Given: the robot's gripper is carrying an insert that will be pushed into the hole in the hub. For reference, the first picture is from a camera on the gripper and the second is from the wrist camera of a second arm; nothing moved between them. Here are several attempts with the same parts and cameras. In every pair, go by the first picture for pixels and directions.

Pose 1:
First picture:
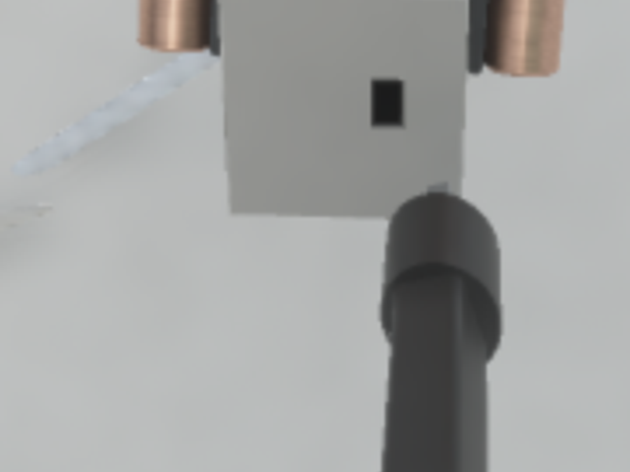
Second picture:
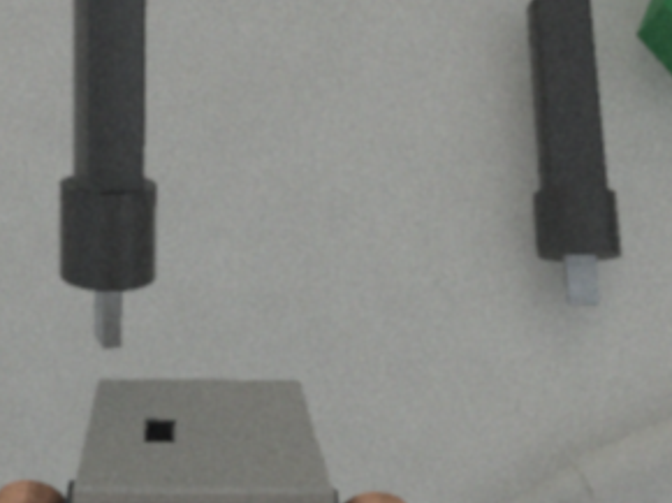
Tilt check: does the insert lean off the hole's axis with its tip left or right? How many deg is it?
0.0°
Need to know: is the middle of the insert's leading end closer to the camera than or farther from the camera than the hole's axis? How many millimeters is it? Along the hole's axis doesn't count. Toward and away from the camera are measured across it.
Farther, 8 mm
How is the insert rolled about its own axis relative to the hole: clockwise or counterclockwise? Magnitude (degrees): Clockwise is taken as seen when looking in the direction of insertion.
Counterclockwise, 17.2°
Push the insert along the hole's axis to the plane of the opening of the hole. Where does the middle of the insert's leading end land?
[445, 159]
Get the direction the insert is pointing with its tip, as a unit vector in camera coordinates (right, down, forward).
[0.03, -0.46, 0.89]

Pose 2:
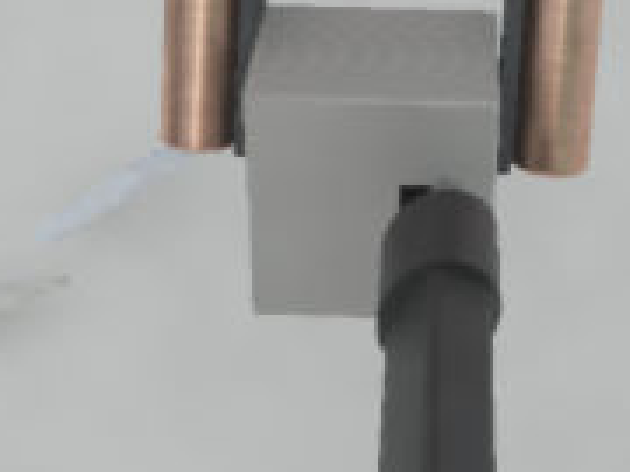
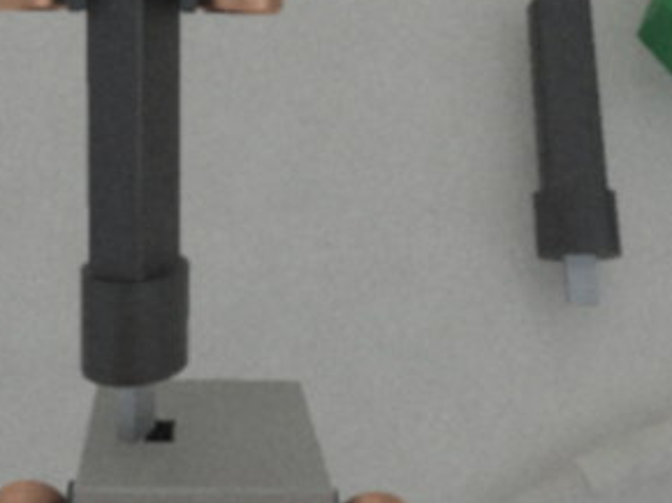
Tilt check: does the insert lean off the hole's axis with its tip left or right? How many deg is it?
Left, 0.5°
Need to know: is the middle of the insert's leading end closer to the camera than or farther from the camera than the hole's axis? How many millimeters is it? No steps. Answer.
Closer, 3 mm
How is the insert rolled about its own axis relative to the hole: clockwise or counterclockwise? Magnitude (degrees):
Clockwise, 25.6°
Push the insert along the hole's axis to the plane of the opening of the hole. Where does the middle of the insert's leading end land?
[440, 191]
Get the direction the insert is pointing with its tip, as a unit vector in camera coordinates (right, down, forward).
[0.02, -0.47, 0.88]

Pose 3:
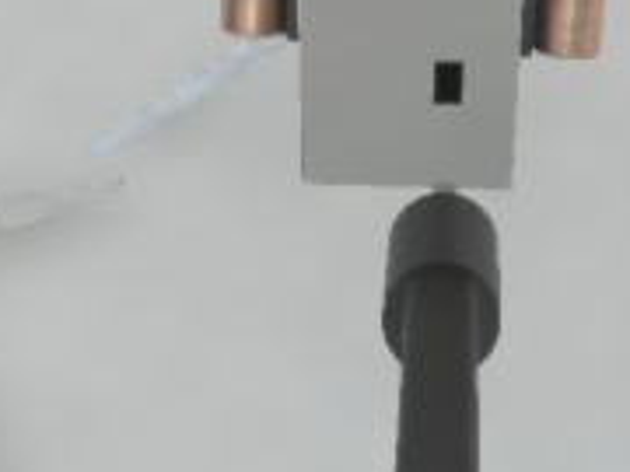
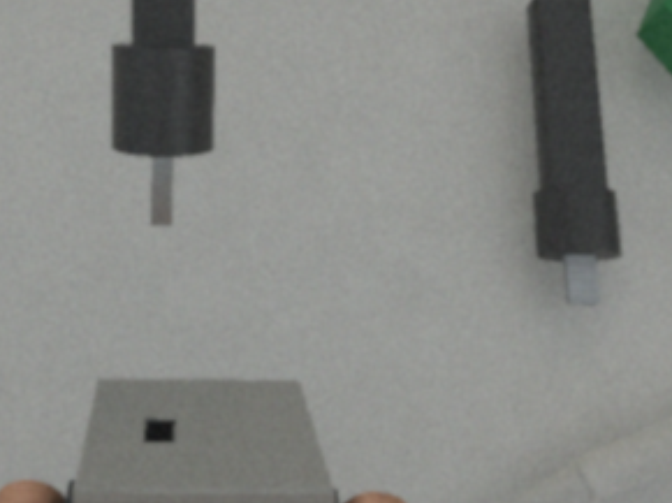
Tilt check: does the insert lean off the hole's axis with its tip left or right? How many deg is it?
0.0°
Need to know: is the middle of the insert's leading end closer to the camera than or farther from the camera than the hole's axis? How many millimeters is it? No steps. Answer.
0 mm
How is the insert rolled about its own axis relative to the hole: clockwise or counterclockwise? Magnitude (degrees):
0.0°
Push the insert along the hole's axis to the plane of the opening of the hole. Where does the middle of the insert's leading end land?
[448, 83]
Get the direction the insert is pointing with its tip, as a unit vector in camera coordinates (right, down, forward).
[0.03, -0.46, 0.89]

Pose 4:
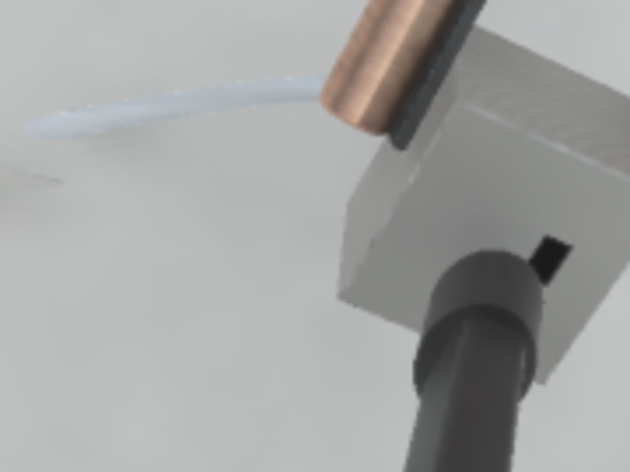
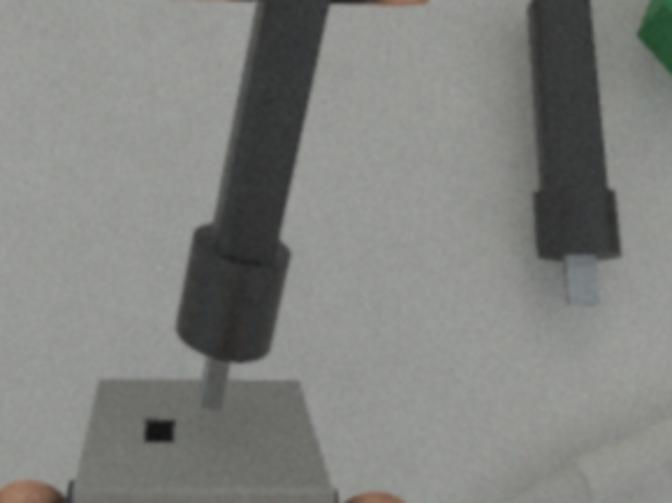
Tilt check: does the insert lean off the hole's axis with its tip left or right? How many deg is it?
Right, 5.8°
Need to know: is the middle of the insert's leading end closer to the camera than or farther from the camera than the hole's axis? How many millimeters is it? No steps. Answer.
Closer, 2 mm
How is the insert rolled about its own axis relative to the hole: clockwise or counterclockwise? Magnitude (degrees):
Counterclockwise, 1.4°
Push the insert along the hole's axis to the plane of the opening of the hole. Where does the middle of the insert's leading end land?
[491, 254]
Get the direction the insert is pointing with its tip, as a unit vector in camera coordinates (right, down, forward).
[0.13, -0.29, 0.95]

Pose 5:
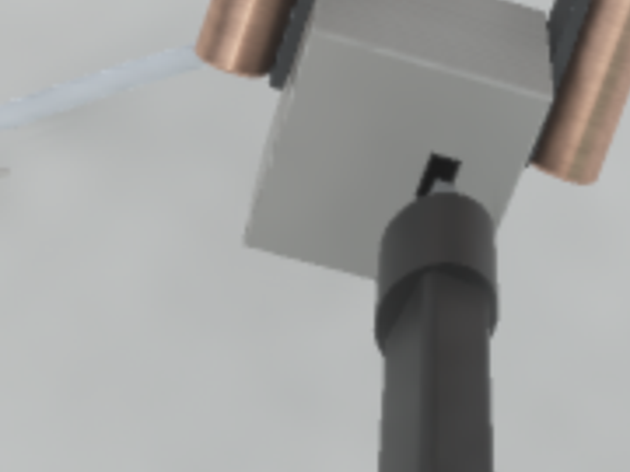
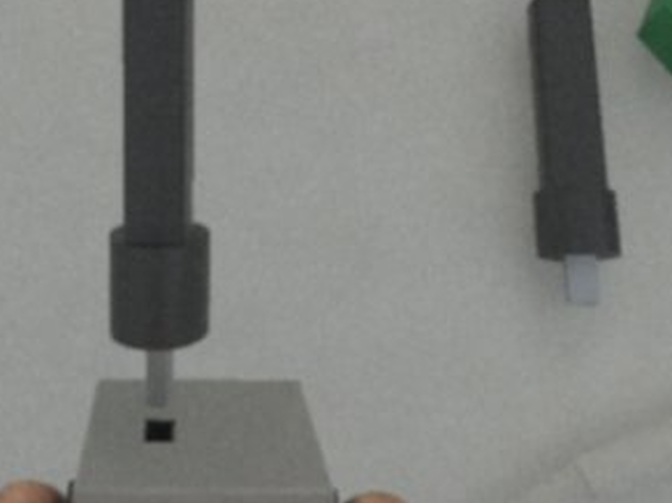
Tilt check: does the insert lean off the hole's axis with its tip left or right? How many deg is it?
Left, 0.6°
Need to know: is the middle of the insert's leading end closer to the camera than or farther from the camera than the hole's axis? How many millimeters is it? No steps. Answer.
0 mm
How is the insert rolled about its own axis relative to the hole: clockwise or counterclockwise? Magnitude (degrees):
Clockwise, 7.2°
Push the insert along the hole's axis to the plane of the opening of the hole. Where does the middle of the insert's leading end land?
[438, 179]
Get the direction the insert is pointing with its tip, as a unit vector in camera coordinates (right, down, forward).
[0.01, -0.46, 0.89]

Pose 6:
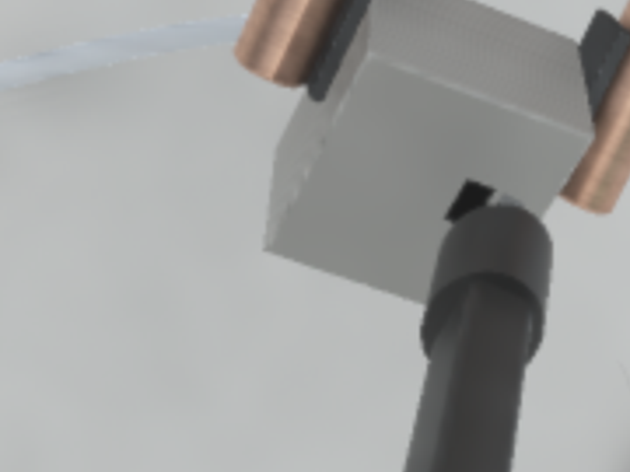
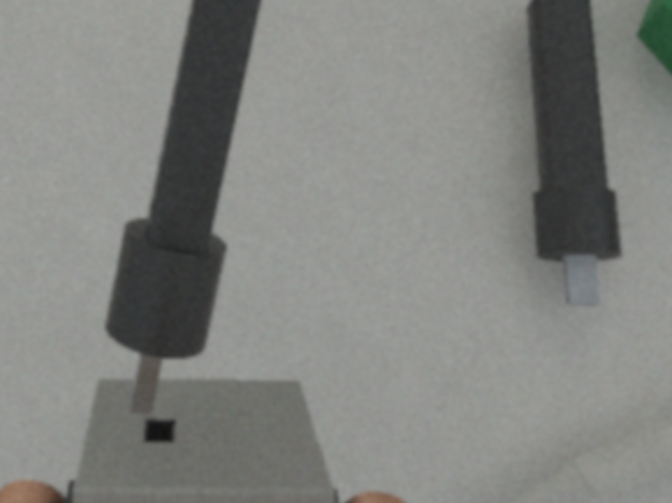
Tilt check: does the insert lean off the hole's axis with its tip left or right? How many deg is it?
Right, 9.3°
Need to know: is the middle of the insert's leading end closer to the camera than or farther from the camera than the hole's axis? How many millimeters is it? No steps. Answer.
Closer, 2 mm
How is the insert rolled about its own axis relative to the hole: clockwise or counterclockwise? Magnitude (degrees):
Counterclockwise, 1.3°
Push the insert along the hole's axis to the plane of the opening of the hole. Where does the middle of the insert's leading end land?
[500, 186]
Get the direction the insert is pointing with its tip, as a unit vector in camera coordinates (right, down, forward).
[0.15, -0.43, 0.89]
